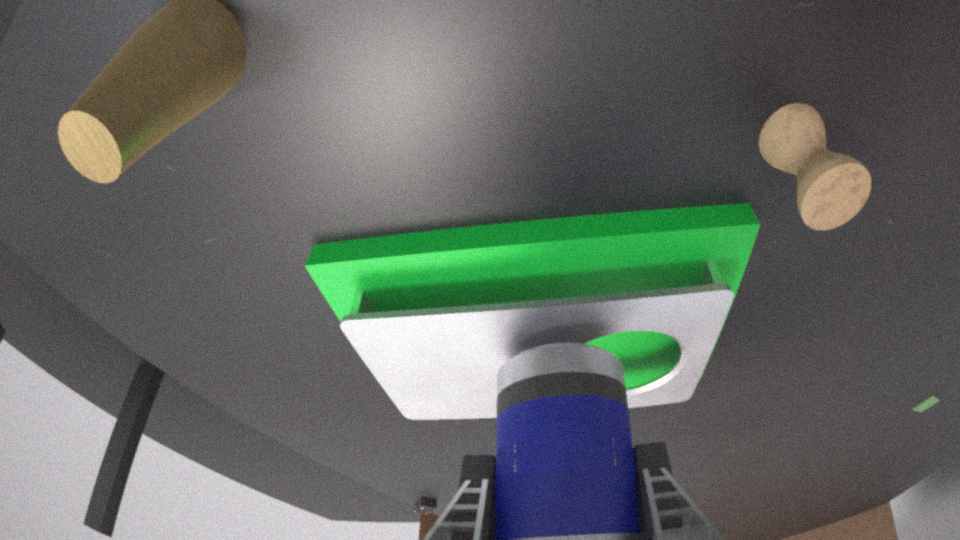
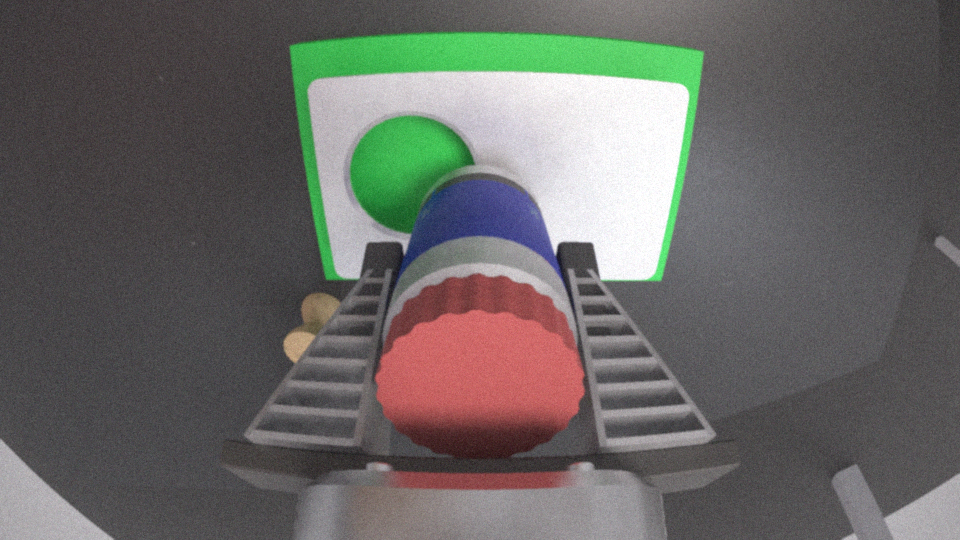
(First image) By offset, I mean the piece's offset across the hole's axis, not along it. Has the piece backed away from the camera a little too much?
No
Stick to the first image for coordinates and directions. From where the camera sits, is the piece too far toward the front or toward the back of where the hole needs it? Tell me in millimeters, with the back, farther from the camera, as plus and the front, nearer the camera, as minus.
-15 mm
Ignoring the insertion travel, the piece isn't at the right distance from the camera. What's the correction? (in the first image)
Move it farther from the camera.
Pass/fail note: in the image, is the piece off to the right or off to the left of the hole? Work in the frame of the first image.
Off to the left
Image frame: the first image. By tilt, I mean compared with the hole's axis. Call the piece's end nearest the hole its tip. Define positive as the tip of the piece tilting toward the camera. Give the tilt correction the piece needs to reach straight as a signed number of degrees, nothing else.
-4
